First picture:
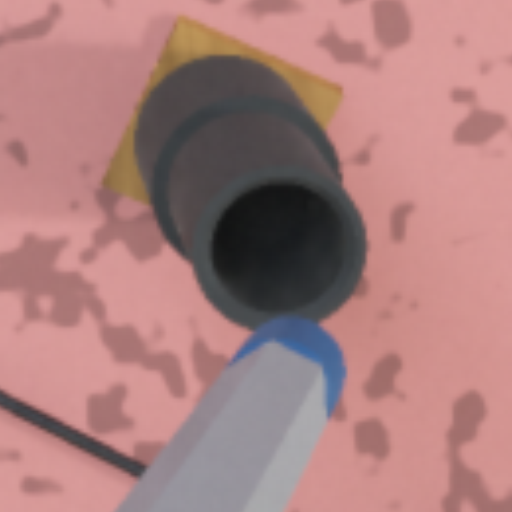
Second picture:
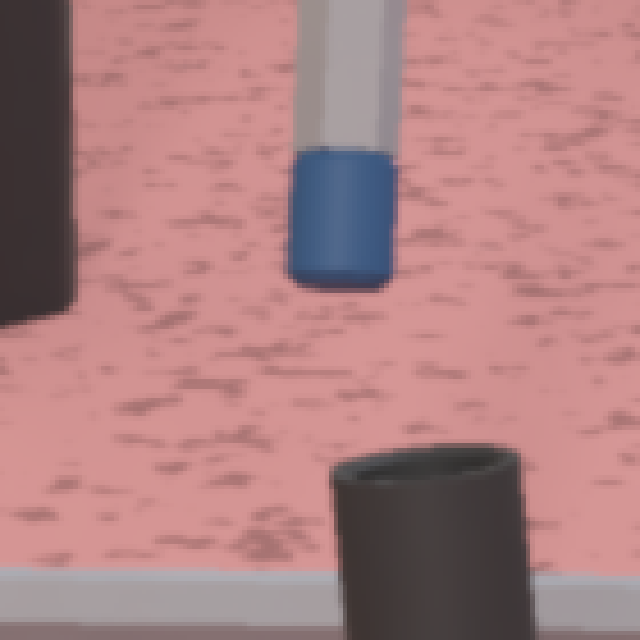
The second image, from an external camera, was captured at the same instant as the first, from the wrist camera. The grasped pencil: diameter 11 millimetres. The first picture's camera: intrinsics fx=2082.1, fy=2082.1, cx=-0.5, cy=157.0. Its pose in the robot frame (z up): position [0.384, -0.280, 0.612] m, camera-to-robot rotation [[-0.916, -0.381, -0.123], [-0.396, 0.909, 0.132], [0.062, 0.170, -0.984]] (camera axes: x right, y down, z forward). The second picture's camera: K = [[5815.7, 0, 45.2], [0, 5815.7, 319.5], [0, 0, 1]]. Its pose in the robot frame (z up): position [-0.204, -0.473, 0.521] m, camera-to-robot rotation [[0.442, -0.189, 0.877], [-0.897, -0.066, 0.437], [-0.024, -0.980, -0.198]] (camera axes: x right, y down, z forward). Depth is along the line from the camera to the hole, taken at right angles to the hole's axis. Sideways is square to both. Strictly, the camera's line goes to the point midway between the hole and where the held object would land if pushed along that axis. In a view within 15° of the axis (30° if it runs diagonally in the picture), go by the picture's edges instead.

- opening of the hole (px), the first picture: (279, 250)
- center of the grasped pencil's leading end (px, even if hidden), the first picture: (292, 367)
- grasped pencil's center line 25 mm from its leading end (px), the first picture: (258, 423)
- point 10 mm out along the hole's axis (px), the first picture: (294, 278)
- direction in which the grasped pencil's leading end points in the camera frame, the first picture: [0.26, -0.11, 0.96]
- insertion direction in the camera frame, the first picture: [-0.02, -0.25, 0.97]
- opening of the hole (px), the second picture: (424, 463)
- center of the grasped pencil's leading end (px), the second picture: (339, 287)
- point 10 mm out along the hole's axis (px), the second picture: (415, 365)
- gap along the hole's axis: 18.5 mm
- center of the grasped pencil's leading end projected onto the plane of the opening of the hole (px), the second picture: (356, 467)
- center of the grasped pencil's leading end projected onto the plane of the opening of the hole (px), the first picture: (266, 310)
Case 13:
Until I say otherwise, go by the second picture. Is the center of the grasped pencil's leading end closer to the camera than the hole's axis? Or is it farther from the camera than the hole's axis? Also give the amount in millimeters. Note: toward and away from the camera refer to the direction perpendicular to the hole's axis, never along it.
1.3 mm farther
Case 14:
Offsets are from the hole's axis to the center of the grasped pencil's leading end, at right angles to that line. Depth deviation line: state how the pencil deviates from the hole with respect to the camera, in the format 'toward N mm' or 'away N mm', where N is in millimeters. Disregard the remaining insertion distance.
away 1.3 mm
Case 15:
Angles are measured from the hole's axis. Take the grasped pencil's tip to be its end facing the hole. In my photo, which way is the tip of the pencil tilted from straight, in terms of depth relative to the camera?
Toward the camera
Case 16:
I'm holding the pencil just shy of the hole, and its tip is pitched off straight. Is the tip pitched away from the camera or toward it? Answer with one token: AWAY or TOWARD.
TOWARD
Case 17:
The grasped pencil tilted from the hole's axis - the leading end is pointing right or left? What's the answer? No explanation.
left
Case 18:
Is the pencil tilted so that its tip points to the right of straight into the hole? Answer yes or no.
no
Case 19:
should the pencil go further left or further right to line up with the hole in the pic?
further right
